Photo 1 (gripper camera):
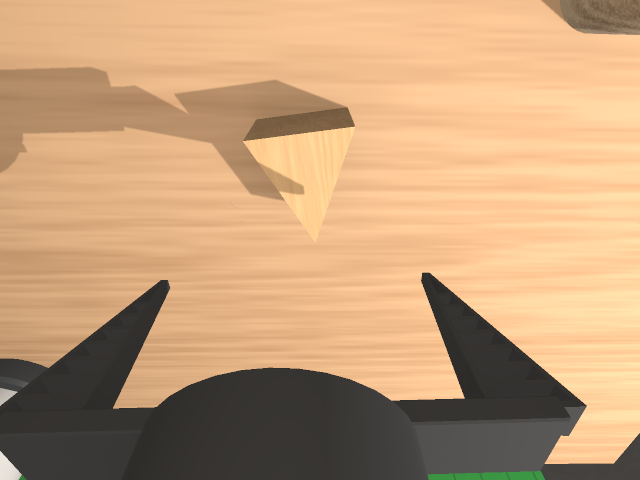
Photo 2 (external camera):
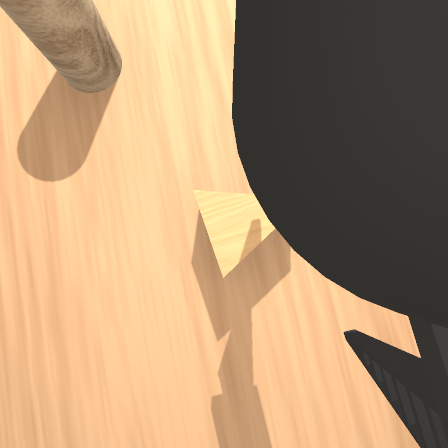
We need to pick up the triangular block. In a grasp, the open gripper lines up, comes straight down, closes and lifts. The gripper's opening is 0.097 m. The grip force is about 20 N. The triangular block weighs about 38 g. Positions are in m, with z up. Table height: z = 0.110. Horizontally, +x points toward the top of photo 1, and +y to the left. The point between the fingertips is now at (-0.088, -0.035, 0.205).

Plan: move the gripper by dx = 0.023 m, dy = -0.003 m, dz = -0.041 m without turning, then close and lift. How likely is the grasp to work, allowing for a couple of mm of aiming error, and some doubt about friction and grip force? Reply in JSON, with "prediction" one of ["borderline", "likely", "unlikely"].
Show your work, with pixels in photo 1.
Open fingertips: (197, 185) and (412, 179)
Their height above the table: 0.054 m
Way in: clear.
Between the pads: nothing. They close 0.011 m short of it.
Answer: {"prediction": "unlikely"}

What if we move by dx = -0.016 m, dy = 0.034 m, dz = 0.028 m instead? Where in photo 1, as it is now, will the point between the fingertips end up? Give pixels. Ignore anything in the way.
(192, 369)

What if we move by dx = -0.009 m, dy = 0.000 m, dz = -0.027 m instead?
(298, 260)

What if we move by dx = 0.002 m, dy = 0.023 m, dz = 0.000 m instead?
(235, 275)

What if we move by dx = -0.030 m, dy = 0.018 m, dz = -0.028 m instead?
(264, 294)
